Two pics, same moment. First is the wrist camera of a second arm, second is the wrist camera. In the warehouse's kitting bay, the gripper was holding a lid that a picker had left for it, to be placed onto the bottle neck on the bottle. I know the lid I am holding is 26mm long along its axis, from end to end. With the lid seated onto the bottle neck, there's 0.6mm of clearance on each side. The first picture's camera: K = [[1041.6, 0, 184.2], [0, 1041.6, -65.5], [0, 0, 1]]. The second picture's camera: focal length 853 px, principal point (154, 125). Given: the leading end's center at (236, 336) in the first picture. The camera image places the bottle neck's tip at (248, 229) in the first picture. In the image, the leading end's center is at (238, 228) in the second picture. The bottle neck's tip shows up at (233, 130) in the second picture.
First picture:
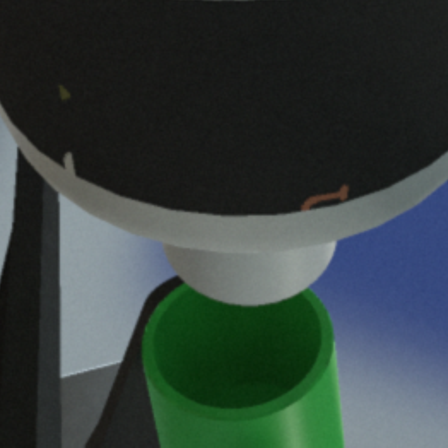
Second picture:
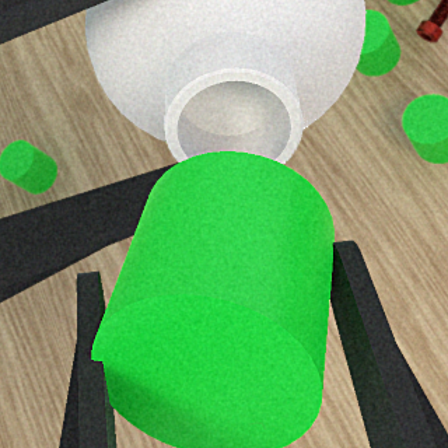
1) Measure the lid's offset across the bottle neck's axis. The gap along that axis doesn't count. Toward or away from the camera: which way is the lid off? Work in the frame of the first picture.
Toward the camera
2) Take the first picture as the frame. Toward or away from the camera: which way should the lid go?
Away from the camera
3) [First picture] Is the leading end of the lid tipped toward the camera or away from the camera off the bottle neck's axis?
away
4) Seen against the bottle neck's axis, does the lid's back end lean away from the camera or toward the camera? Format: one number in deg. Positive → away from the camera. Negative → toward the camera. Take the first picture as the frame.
-10.4
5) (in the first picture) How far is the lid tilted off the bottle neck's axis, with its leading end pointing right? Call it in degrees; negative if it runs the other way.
-4.7
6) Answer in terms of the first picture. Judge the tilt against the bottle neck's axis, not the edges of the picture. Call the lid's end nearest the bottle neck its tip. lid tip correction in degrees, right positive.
4.7
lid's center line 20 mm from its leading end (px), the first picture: (252, 438)
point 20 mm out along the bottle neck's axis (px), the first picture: (250, 324)
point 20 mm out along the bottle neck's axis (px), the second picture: (241, 212)
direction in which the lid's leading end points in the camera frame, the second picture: [0.22, -0.53, 0.82]
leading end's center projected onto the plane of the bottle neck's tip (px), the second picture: (230, 142)
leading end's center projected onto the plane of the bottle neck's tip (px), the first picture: (232, 239)
